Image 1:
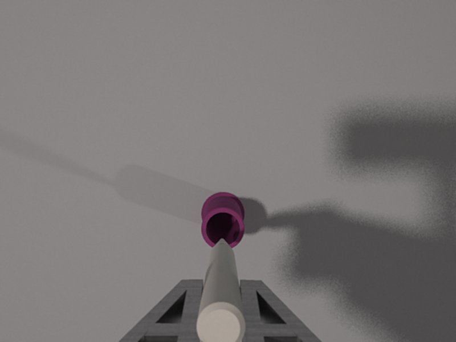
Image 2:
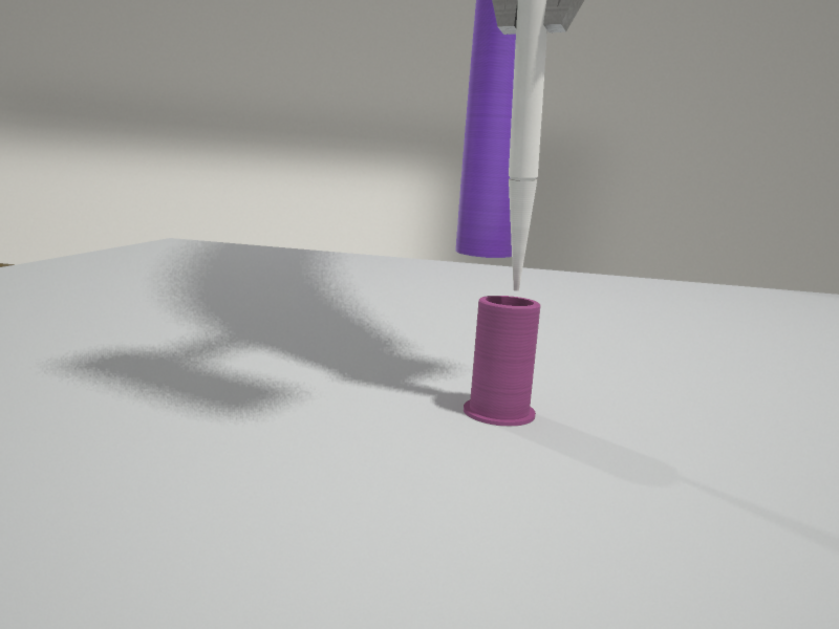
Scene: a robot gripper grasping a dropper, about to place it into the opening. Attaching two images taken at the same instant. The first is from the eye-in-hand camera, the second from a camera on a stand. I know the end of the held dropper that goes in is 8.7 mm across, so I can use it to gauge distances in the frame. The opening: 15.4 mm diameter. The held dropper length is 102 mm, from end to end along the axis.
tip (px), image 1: [222, 240]
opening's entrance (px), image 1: [222, 229]
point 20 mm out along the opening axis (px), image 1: [222, 240]
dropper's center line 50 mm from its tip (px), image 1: [221, 265]
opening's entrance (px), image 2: [509, 301]
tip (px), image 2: [516, 290]
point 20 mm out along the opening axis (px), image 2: [515, 238]
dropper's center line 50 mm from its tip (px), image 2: [525, 129]
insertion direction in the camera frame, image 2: [-0.06, 0.98, 0.21]
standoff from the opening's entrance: 3 mm
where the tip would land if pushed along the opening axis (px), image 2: [515, 299]
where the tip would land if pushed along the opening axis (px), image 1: [222, 238]
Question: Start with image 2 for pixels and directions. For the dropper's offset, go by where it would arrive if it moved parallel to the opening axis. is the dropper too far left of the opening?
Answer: no
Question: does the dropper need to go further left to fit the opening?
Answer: yes
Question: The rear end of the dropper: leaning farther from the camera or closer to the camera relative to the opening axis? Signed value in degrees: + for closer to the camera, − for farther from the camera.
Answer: 6
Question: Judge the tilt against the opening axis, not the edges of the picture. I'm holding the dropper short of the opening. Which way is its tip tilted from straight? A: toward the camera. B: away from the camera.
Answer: B
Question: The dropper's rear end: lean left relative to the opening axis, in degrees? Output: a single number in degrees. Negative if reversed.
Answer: 2
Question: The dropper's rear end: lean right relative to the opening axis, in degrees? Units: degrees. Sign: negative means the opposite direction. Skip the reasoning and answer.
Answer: -2
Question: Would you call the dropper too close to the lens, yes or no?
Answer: No
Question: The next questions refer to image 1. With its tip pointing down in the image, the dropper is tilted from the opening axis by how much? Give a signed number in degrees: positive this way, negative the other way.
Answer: 6
